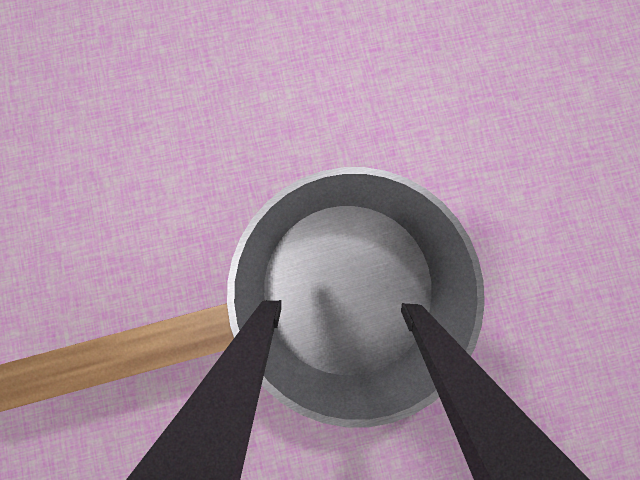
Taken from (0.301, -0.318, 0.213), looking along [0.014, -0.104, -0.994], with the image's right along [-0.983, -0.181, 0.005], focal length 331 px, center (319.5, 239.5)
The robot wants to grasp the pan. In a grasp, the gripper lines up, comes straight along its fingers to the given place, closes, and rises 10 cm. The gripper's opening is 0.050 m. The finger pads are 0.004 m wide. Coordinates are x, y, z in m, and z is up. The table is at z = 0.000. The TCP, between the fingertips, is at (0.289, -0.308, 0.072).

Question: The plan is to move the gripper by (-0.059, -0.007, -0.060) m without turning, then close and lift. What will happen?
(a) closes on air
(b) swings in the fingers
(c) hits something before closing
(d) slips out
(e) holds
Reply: b

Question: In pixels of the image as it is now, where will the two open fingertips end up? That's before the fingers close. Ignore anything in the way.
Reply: (391, 301) and (474, 303)

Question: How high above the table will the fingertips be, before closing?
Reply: 0.012 m

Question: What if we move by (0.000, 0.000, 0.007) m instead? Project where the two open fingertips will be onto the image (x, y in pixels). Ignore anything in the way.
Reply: (279, 305) and (405, 308)

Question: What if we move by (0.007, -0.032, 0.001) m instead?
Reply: (278, 224) and (396, 227)

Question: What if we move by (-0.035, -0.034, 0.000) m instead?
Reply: (377, 239) and (494, 242)

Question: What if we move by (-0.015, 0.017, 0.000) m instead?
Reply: (308, 352) and (429, 355)
